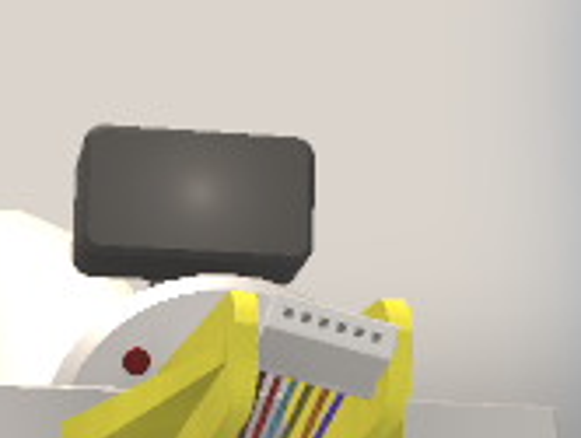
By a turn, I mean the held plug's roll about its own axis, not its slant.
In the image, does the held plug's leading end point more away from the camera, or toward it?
Toward

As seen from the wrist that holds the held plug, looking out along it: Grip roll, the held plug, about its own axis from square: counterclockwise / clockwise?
Counterclockwise

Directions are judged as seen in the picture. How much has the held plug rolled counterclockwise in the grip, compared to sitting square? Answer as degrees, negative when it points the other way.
-14
